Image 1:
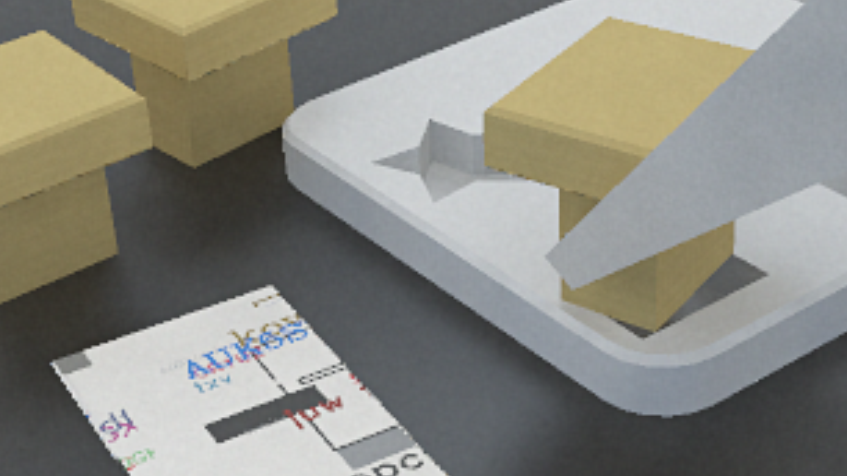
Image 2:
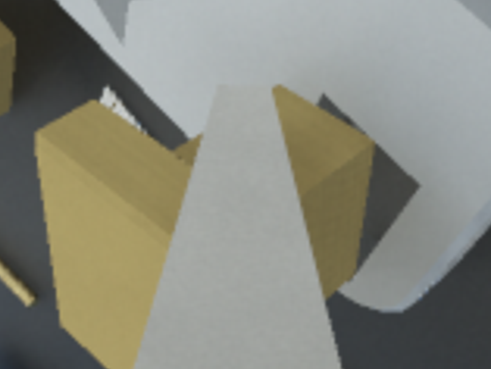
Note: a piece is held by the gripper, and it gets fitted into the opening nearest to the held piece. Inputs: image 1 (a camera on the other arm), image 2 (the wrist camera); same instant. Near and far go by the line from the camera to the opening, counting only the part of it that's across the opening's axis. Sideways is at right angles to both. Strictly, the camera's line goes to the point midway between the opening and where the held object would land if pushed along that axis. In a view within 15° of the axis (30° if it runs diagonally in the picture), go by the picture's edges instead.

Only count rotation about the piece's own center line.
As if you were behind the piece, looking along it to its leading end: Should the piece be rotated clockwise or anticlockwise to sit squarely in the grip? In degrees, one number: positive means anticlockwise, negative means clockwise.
1
